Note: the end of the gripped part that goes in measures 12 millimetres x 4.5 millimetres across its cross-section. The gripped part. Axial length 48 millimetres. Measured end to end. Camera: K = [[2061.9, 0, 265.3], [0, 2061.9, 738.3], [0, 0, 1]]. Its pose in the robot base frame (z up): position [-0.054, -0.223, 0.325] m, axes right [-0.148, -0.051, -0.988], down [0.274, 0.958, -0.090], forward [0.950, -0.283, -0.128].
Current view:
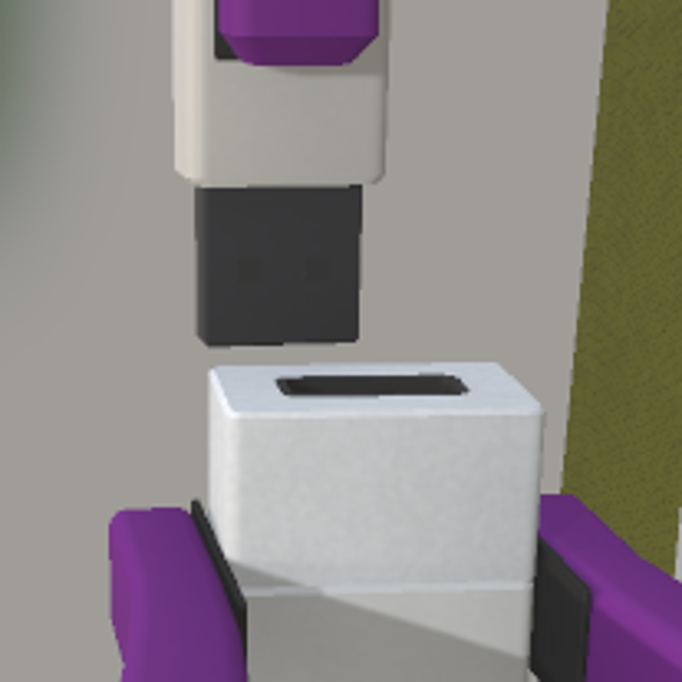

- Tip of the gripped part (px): (276, 339)
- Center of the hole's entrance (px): (371, 385)
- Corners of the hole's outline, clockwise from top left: (284, 379), (447, 377), (461, 392), (292, 395)
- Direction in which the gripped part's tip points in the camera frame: [-0.01, 0.92, 0.38]
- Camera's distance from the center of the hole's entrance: 15.7 cm
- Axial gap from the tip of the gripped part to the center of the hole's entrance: 2.2 mm
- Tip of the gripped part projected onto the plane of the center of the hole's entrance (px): (276, 368)
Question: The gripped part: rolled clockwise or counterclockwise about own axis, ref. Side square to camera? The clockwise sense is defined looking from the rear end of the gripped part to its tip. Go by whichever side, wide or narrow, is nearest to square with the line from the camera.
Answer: Counterclockwise
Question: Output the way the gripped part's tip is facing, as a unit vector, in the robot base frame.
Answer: [0.62, 0.78, -0.12]
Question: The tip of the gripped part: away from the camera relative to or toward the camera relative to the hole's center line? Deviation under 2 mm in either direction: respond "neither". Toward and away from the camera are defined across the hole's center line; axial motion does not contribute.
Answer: Away
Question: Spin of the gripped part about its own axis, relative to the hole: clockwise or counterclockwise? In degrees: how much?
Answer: Counterclockwise, 5°
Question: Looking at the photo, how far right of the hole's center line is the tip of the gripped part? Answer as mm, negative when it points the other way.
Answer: -7.3
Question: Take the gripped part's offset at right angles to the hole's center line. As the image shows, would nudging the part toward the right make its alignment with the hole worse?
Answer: No
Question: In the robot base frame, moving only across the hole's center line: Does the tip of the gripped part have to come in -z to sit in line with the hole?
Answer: Yes
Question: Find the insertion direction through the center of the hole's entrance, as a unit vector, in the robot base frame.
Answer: [0.62, 0.78, -0.12]
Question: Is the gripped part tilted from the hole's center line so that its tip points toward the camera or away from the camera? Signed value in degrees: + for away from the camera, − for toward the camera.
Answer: 0
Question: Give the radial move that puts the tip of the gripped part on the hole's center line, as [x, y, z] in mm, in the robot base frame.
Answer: [-5.3, 3.2, -6.6]
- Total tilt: 0°
